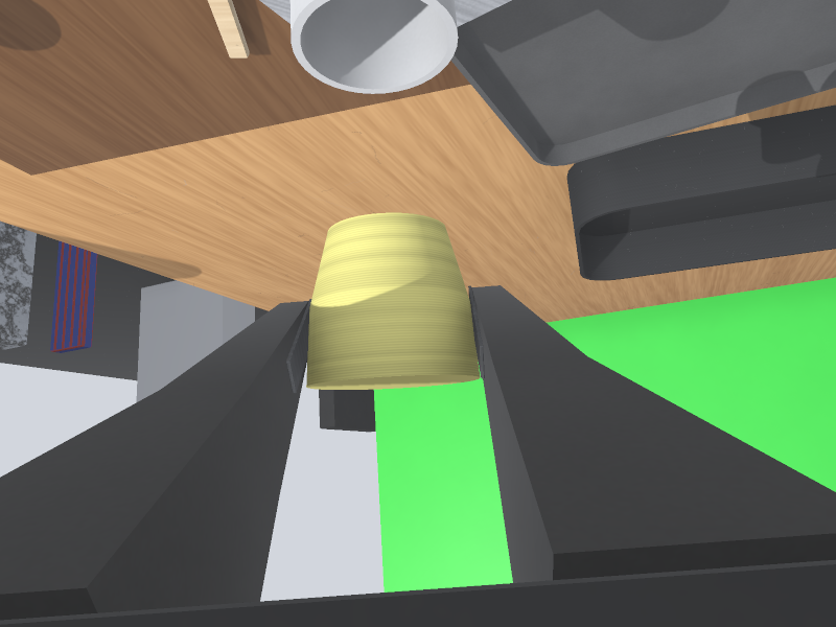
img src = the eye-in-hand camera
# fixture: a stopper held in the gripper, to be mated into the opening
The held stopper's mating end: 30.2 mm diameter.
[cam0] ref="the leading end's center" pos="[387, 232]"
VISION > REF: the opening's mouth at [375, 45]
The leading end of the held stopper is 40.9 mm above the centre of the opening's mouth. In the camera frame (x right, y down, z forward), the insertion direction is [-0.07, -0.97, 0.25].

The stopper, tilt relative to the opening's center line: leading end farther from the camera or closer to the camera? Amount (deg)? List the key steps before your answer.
Leading end at [387, 232]
20 mm back along its center line: [391, 334]
If it were straight, that would be at [393, 332]
The difference has a component of 1.7 px farther from the camera
At about 1.17 px/mm, that's 1.7 / 1.17 = 1.5 mm
Its back end leans asin(1.5 / 20) = 4° that way, so its leading end points closer to the camera
=> Closer, 4°
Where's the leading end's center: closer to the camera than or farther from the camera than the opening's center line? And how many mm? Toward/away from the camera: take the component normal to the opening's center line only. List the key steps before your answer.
Leading end at [387, 232], opening at [375, 45]
Gap along the axis ≈ 40.9 mm
Pushed straight in, it lands at [376, 50]
Its miss has a component of 5.8 px farther from the camera
Scale that way ≈ 3.15 px/mm
Offset = 5.8 / 3.15 = 1.8 mm
=> Farther, 1.8 mm
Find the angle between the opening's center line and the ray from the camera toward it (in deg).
52°
